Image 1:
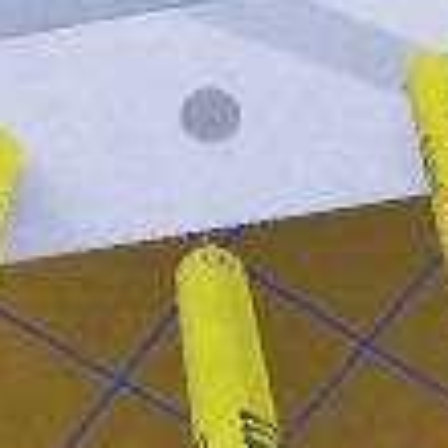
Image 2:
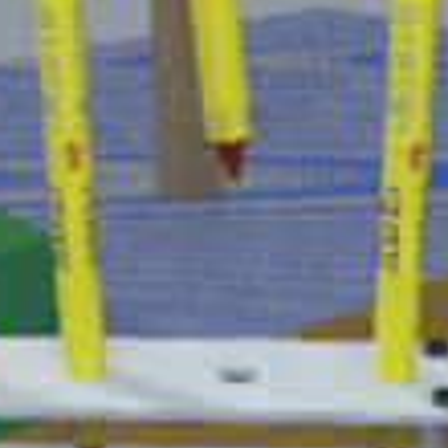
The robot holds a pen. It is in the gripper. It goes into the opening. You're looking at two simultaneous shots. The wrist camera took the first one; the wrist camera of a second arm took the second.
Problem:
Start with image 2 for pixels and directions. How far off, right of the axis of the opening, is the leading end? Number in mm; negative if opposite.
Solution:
0
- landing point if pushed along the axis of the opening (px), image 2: (238, 374)
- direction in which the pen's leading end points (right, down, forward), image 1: [-0.09, -0.40, 0.91]
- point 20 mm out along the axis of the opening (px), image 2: (237, 284)
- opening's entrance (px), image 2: (238, 374)
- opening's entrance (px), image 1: (210, 116)
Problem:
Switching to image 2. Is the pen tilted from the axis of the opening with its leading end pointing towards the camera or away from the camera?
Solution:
away
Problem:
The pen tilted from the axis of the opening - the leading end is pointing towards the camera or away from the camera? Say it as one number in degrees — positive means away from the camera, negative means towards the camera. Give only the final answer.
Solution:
2.8
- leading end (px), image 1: (204, 240)
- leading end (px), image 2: (236, 193)
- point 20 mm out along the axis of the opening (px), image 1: (207, 175)
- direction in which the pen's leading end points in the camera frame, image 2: [0.12, 0.85, 0.51]
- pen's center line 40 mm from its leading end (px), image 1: (228, 391)
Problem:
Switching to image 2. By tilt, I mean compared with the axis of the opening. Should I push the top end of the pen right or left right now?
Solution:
Right
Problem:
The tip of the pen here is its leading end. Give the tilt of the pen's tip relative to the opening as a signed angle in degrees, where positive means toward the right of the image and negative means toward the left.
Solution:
+5.8°
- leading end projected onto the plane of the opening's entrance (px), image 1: (210, 115)
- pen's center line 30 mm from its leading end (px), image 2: (218, 37)
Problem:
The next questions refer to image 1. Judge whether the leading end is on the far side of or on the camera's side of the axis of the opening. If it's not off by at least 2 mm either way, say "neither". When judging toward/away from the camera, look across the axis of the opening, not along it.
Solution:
neither
